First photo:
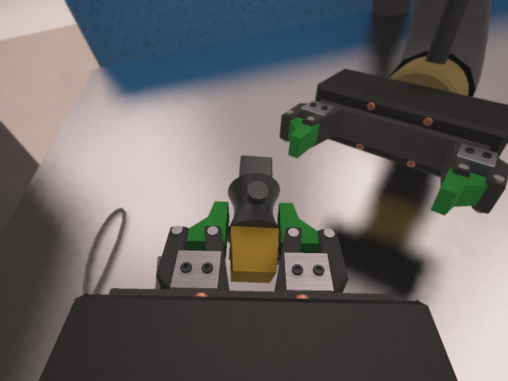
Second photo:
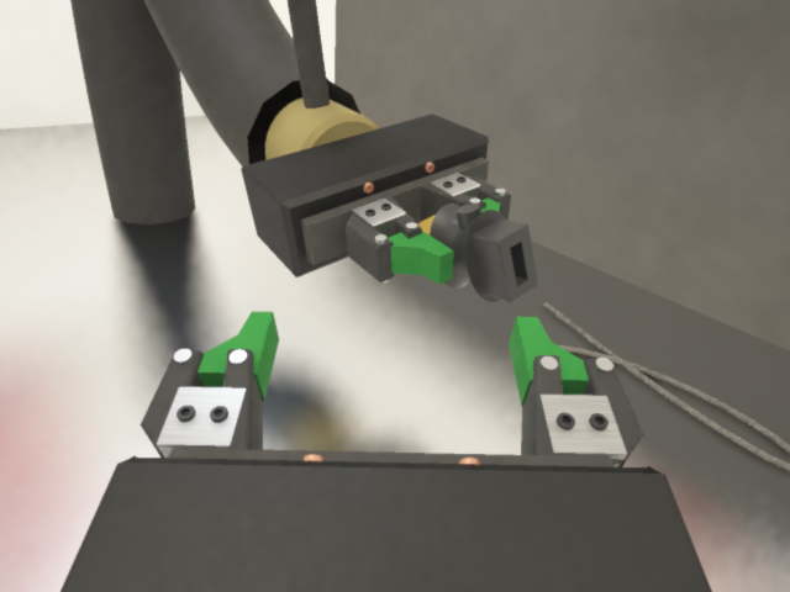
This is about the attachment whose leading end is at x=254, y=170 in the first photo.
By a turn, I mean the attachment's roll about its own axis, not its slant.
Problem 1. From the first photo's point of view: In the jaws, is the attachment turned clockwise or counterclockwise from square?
Clockwise
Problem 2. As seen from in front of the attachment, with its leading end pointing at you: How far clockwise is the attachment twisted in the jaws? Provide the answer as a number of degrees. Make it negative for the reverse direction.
-5
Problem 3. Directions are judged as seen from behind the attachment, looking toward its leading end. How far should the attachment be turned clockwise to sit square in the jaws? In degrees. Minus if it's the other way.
-5
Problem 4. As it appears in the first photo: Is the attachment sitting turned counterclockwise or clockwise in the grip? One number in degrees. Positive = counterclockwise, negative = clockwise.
-5
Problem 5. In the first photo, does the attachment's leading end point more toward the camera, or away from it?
Away
